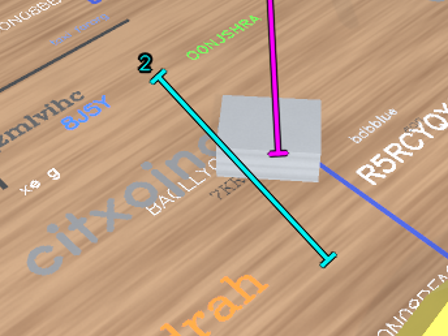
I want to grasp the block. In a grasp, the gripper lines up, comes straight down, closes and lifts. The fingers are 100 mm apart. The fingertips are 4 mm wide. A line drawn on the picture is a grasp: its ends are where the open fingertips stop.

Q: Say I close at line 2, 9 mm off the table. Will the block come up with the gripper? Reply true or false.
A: false
